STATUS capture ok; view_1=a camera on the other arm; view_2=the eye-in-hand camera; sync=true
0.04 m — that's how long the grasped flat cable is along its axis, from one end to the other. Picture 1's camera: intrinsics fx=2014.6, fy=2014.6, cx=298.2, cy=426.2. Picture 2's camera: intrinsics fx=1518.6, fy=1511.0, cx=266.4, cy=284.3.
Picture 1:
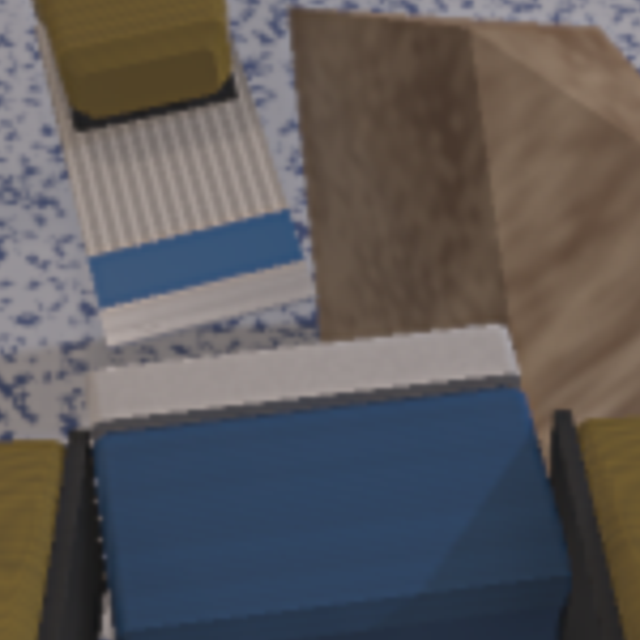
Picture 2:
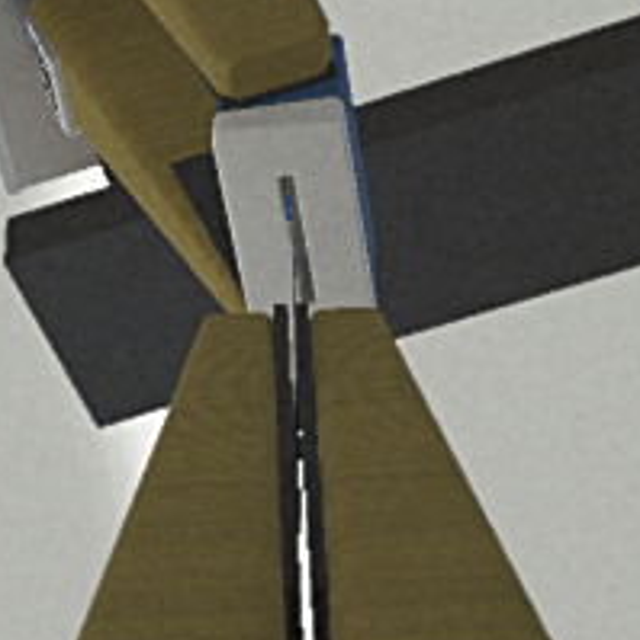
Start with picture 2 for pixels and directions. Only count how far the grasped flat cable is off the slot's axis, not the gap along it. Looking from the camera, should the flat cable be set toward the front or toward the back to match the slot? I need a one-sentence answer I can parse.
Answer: It should be set toward the back.

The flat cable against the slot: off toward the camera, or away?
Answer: toward the camera

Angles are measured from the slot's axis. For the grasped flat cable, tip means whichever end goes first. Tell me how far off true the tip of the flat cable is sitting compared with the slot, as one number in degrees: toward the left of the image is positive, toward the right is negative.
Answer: 2°

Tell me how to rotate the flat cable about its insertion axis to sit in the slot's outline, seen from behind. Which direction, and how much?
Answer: Counterclockwise, 7 degrees

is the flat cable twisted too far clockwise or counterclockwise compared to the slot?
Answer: clockwise

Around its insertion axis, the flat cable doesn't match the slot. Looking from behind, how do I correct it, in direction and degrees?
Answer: Counter-clockwise by 7°

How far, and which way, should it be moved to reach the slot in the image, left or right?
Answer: 1 mm right

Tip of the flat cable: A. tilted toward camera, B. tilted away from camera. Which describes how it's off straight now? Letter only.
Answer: B
